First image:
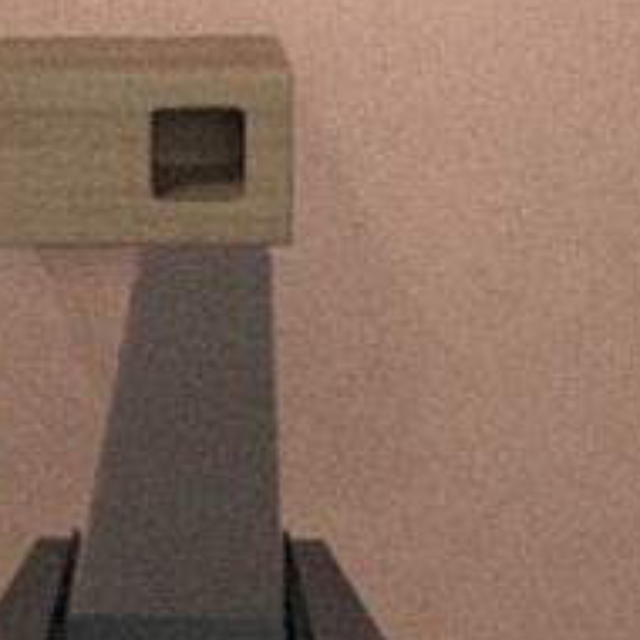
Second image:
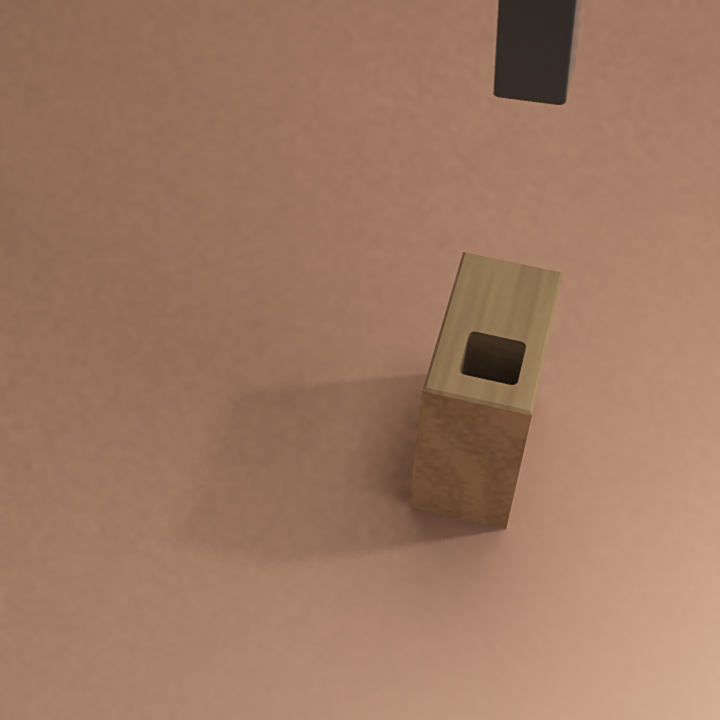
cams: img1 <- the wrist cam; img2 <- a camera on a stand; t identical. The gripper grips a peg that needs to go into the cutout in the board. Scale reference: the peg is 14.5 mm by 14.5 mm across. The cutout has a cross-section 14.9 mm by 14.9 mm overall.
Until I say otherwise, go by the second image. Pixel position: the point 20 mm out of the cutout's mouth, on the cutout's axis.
(502, 303)
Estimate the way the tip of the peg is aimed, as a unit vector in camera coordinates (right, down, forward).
[0.03, 0.69, 0.73]
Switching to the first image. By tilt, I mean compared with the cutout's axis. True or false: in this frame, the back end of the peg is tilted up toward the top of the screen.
False
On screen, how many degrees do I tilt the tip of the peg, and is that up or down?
4°, down
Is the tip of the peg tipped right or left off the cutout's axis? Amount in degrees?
2° right
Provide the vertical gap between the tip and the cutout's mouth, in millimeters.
85.6
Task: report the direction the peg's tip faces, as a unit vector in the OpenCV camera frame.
[0.06, -0.30, 0.95]
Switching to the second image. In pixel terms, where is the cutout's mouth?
(492, 357)
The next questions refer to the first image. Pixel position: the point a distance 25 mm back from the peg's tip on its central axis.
(198, 395)
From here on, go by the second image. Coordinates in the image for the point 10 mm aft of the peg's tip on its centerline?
(538, 37)
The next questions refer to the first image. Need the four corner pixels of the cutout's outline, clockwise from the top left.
(149, 107), (246, 106), (245, 201), (150, 201)
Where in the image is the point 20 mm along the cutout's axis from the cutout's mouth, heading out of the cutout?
(199, 178)
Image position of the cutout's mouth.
(197, 154)
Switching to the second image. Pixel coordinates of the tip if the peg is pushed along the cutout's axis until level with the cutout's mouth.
(486, 356)
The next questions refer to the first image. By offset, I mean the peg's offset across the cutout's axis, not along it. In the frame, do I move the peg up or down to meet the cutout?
up
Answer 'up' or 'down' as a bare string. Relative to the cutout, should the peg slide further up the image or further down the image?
up
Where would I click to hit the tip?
(204, 307)
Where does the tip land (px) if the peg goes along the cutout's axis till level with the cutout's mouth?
(198, 164)
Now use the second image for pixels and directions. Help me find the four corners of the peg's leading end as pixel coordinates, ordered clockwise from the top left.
(505, 56), (576, 64), (565, 106), (491, 96)
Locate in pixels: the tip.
(534, 80)
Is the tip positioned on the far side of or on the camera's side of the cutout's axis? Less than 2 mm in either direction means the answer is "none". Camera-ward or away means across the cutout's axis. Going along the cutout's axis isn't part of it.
none
